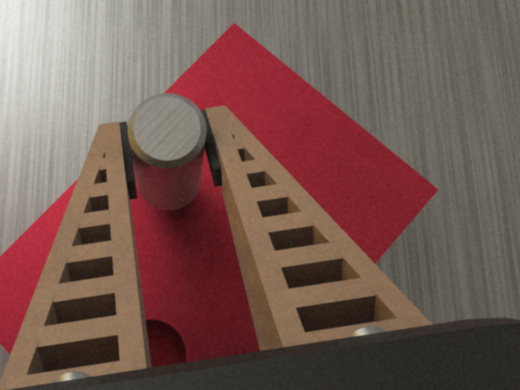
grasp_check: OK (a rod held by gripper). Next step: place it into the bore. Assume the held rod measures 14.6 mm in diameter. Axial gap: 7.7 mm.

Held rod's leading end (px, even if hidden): (168,180)
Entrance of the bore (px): (151,355)
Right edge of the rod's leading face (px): (195,179)
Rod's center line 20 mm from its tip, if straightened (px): (167,155)
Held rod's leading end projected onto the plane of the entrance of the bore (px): (168,188)
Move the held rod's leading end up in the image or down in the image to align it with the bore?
Down
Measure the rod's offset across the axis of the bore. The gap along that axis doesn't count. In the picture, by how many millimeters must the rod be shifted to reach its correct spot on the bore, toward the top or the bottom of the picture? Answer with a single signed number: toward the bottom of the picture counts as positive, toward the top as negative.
+38.0 mm
